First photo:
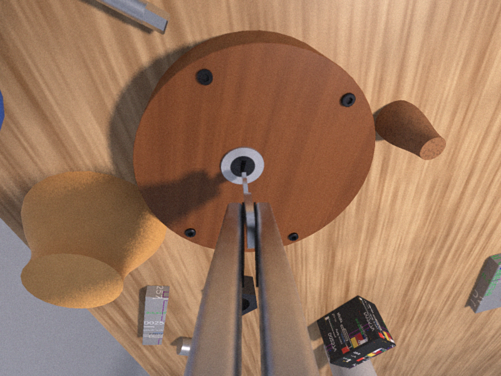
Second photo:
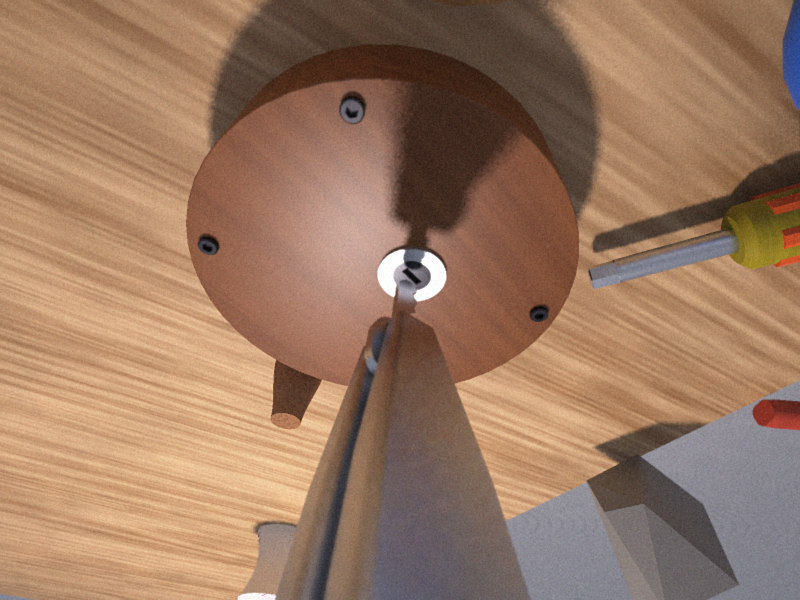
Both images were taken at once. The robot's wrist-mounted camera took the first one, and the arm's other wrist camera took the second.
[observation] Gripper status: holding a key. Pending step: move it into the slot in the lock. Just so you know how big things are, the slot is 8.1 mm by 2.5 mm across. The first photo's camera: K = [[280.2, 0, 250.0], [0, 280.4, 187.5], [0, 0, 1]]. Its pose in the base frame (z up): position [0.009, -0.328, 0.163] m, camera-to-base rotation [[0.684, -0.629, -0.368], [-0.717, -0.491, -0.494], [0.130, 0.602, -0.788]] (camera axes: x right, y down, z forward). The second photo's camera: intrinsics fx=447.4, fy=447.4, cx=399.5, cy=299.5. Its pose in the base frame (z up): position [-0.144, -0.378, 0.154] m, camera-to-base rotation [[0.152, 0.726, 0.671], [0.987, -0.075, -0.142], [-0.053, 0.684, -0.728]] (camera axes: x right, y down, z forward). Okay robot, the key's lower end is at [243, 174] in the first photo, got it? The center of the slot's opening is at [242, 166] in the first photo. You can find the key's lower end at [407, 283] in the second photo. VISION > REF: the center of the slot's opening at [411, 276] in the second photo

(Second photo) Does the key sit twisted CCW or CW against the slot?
It sits twisted 11° CCW.
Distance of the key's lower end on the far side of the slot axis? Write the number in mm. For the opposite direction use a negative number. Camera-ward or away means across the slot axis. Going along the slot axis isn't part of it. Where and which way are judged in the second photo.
-1.1
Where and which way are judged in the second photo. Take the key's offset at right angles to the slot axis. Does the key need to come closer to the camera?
No.
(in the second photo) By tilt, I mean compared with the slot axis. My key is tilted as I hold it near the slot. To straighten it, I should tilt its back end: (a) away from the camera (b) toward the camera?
a
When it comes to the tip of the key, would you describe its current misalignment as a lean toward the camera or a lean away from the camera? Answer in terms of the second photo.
Away
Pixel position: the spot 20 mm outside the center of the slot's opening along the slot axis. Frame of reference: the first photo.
[247, 188]
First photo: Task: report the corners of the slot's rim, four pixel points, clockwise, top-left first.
[241, 160], [246, 160], [243, 173], [239, 172]
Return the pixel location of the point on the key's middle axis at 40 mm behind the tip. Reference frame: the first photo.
[250, 230]
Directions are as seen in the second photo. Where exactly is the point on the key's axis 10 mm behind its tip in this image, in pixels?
[405, 302]
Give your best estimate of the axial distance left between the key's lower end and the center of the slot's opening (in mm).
5.0 mm
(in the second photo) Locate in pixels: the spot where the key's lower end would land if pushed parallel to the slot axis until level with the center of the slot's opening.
[407, 273]
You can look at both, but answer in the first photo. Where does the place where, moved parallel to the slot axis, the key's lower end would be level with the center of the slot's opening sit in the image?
[242, 169]
